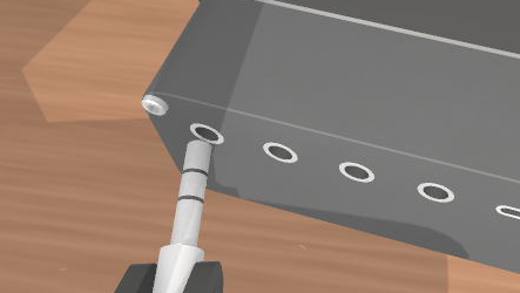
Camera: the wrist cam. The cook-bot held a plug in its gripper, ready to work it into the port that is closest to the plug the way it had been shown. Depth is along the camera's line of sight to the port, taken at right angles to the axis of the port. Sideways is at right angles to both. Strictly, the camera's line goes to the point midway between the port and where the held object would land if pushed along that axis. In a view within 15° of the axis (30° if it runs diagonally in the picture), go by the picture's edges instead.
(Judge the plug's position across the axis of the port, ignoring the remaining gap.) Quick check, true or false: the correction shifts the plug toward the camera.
True
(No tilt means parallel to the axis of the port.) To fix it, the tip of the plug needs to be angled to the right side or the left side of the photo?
It needs to be angled to the right side.
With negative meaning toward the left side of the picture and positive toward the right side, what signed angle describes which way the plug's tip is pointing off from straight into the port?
-16°
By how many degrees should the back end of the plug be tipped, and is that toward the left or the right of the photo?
16°, toward the left.
